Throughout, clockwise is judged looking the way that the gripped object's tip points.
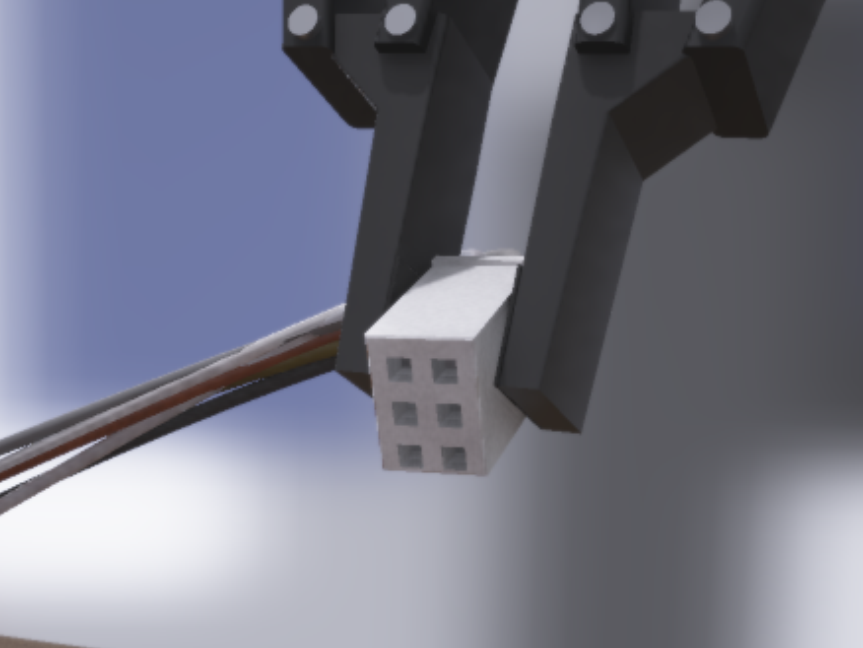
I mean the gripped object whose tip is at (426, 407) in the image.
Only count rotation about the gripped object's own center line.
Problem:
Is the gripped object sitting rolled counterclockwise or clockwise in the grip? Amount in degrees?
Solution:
1.3° clockwise
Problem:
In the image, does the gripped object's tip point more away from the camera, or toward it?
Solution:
Toward
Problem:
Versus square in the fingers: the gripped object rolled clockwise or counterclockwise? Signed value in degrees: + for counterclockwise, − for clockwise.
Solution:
-1.3
